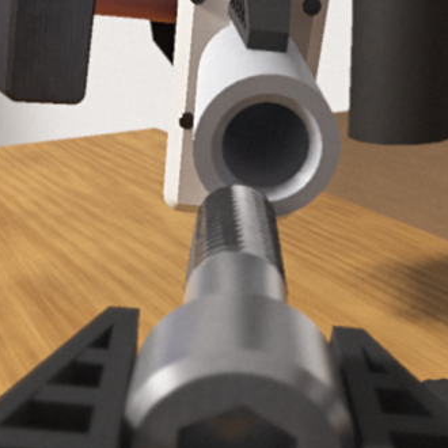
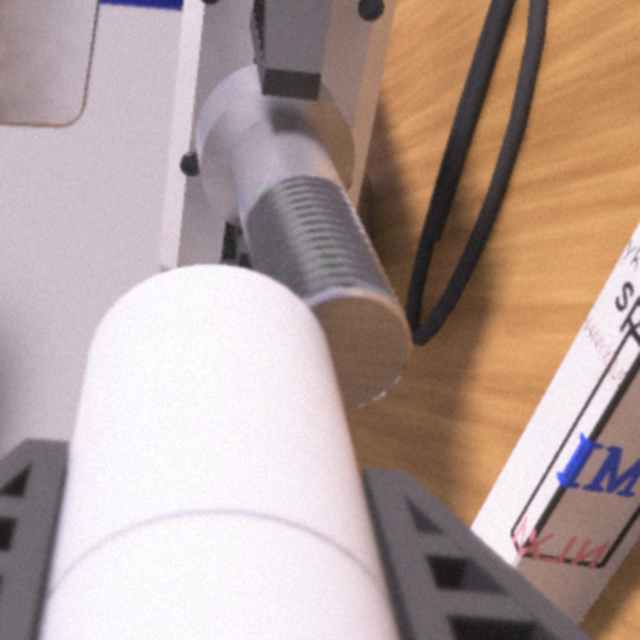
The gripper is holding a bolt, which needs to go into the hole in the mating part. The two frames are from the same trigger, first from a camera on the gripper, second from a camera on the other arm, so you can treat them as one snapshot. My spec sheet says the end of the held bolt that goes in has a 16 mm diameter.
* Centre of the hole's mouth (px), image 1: (266, 149)
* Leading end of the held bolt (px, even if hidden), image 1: (235, 222)
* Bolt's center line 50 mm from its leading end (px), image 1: (235, 339)
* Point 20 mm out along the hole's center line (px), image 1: (273, 184)
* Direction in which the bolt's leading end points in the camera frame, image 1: [0.06, -0.41, 0.91]
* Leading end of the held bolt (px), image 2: (343, 354)
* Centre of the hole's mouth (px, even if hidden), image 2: (208, 378)
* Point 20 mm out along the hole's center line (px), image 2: (206, 304)
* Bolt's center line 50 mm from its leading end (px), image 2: (287, 191)
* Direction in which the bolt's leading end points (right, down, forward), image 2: [0.01, 0.55, -0.84]
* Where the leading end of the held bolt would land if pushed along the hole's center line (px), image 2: (344, 358)
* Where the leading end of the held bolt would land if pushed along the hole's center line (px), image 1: (235, 220)
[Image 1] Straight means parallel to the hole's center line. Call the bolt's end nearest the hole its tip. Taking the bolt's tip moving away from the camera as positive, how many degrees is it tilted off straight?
3°
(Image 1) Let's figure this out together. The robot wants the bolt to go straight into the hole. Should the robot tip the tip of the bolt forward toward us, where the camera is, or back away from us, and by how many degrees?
Forward toward us, 3 degrees.
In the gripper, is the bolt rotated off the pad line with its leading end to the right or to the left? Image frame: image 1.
Right
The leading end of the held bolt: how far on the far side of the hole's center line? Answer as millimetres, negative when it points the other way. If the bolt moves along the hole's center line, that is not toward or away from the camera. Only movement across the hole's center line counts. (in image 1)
13.2
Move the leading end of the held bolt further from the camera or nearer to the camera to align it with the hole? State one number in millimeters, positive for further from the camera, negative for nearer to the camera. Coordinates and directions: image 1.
-13.2
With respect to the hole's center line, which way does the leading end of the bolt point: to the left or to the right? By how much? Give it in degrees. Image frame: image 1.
Right, 1 degree
